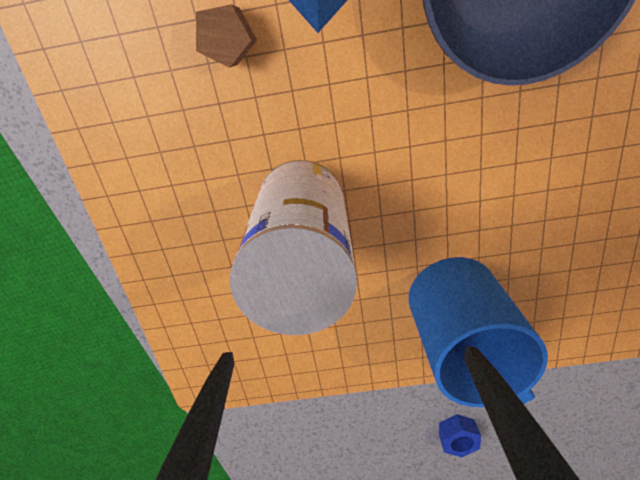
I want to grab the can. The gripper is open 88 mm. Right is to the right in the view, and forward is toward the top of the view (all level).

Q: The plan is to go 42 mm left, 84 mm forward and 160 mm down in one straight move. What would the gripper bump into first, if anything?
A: Nothing
